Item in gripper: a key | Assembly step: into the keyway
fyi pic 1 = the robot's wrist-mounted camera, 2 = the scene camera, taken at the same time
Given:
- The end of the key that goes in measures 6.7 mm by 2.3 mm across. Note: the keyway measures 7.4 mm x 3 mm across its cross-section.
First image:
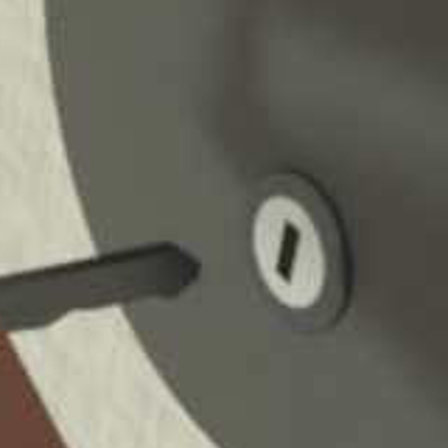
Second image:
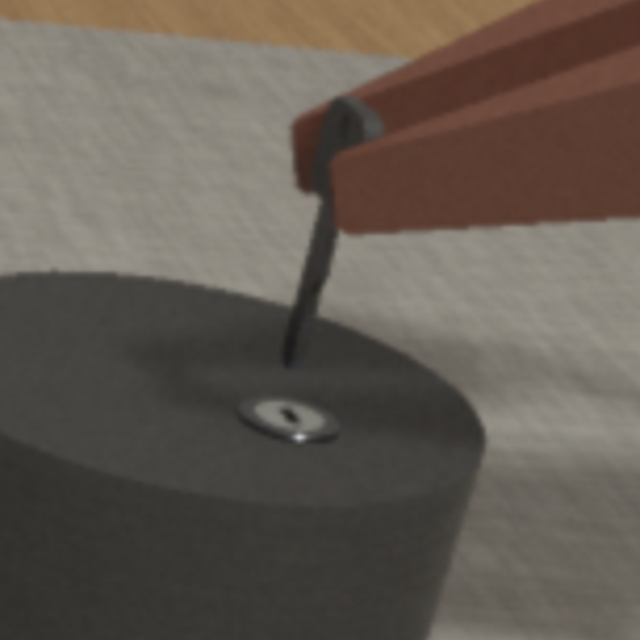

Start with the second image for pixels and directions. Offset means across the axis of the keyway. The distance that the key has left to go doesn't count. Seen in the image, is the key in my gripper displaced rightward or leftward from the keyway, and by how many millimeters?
Leftward, 2.0 mm
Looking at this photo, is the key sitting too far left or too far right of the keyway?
It's sitting too far left.
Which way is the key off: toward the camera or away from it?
Toward the camera, 2.3 mm.
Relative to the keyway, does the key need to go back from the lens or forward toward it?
Back from the lens, 2.3 mm.
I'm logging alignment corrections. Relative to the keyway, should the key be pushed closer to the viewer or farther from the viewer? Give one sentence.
It should be pushed farther from the viewer.
